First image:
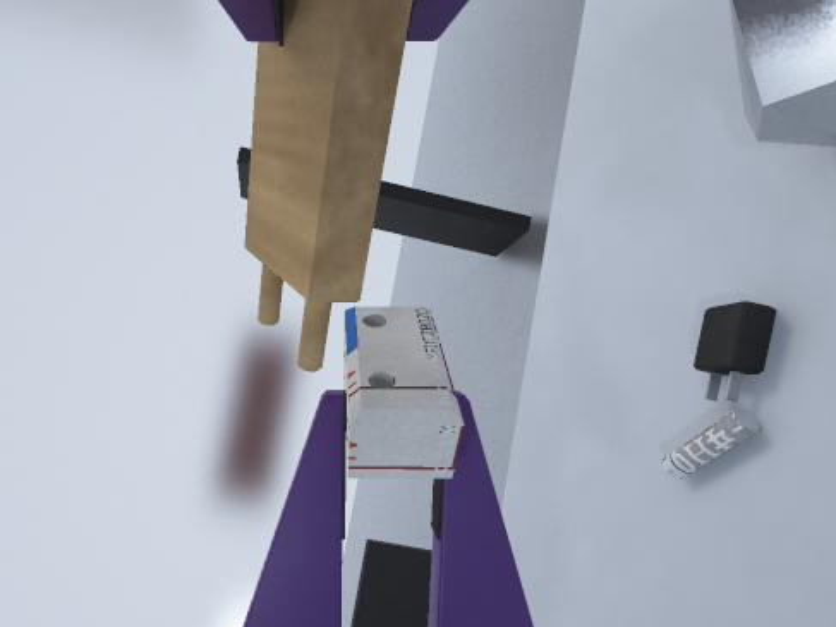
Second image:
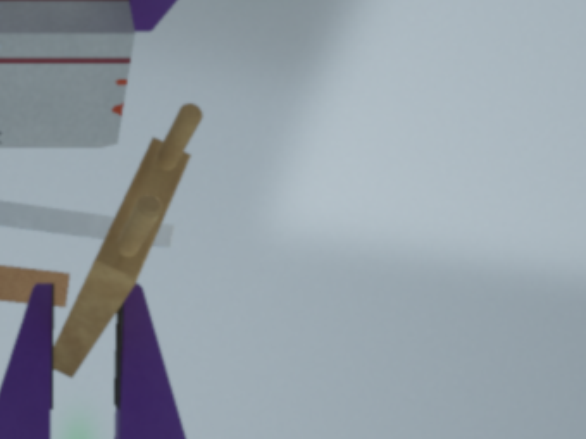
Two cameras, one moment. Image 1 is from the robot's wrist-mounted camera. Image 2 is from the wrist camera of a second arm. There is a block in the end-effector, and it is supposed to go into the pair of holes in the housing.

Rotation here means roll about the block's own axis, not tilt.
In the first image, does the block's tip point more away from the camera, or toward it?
away

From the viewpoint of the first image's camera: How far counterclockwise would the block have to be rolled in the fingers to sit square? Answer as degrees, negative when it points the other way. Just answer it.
-24

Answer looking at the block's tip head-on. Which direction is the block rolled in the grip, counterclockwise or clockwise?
clockwise

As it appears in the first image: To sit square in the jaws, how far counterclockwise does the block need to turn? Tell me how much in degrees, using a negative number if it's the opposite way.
-24
